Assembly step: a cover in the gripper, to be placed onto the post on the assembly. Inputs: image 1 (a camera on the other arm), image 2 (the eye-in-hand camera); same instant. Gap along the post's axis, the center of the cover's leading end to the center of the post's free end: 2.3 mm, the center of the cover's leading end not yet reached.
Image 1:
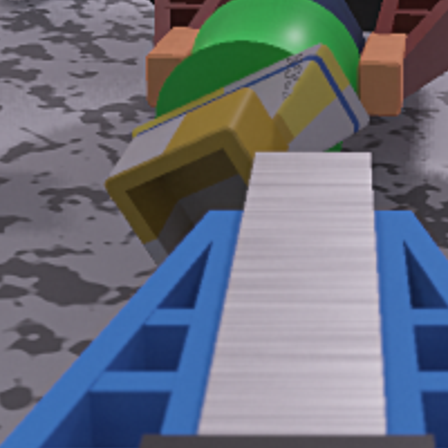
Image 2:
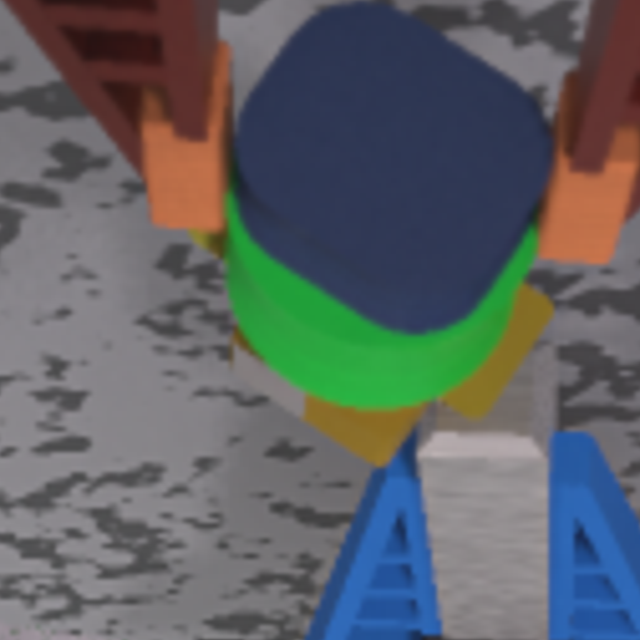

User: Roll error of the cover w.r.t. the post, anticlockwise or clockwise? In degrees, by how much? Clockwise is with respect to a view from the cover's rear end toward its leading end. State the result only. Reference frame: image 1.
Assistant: 28.4° clockwise

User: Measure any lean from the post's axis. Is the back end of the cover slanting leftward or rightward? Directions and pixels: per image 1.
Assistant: It slants rightward.

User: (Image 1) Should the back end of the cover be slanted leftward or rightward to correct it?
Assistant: It should be slanted leftward.

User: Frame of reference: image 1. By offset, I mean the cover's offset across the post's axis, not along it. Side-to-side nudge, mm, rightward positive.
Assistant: 12.4 mm

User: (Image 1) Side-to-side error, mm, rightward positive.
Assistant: -12.4 mm

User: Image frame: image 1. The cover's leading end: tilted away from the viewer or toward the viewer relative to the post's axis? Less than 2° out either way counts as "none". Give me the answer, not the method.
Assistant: away

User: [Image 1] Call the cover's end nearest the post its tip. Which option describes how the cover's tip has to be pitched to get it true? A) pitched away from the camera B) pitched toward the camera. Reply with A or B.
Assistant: B

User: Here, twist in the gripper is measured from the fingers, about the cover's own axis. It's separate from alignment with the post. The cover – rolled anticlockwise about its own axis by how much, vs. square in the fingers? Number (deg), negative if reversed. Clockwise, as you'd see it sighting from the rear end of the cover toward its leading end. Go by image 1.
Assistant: -28.1

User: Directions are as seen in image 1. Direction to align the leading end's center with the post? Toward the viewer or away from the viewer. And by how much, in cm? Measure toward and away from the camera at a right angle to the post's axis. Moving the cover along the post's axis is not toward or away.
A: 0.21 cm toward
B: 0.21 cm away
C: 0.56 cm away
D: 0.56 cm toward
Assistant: D

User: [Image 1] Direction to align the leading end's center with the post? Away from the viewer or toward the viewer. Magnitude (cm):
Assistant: 0.56 cm toward
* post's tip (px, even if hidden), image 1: (313, 199)
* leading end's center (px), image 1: (204, 217)
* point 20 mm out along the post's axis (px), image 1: (317, 142)
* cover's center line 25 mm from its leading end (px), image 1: (249, 124)
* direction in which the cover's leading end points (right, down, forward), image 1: [-0.15, 0.43, -0.89]
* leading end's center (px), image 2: (355, 346)
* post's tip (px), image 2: (486, 390)
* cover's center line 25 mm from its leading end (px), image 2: (371, 265)
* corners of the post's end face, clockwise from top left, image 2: (442, 346), (536, 349), (530, 436), (435, 432)
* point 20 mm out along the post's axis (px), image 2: (480, 300)
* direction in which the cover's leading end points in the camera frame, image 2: [0.00, 0.14, 0.99]
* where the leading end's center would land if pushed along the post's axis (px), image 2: (357, 356)
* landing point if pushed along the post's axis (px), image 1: (201, 224)

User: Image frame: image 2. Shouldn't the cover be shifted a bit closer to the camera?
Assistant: Yes
